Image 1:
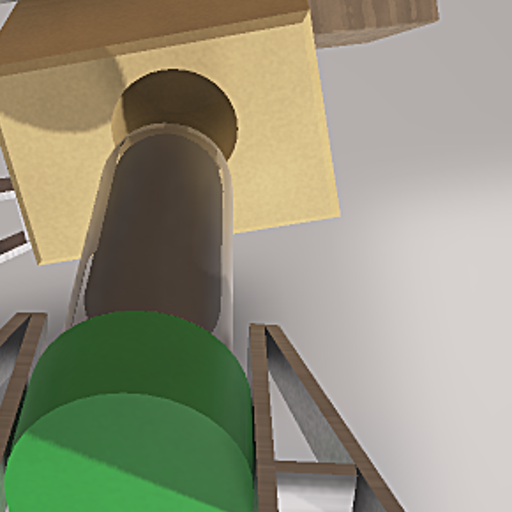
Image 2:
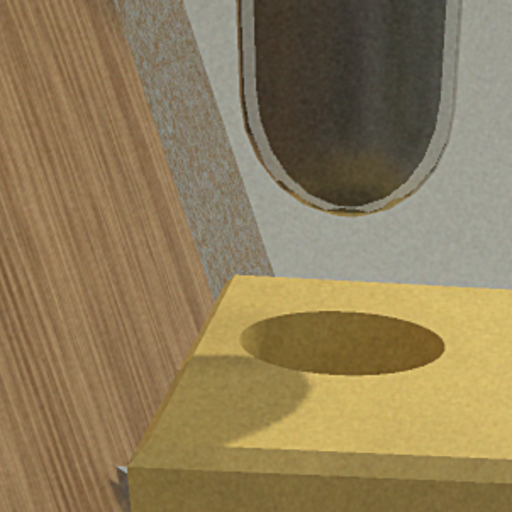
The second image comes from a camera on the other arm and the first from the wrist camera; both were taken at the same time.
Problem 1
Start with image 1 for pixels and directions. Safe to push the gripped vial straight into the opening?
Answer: Yes. It's lined up and straight, so slide it straight in.
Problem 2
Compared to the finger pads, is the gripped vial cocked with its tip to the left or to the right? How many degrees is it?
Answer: Right, 0.3 degrees
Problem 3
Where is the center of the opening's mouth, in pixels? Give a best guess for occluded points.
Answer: x=174, y=129
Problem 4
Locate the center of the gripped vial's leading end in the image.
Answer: x=169, y=162
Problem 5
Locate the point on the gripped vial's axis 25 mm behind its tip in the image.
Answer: x=159, y=243
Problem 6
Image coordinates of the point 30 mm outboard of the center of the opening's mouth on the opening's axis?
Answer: x=165, y=216
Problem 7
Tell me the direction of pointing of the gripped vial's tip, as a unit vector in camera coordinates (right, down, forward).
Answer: [0.00, -0.48, 0.88]
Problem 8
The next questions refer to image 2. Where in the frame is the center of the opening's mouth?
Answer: x=343, y=340
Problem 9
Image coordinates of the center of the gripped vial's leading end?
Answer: x=347, y=212
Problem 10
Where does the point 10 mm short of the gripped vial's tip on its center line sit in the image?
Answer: x=349, y=90
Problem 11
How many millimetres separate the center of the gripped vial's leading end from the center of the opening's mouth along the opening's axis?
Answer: 12.0 mm
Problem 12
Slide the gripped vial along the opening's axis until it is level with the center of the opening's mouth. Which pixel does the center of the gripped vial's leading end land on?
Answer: x=344, y=341
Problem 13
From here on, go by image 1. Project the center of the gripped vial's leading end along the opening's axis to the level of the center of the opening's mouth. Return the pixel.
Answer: x=173, y=130
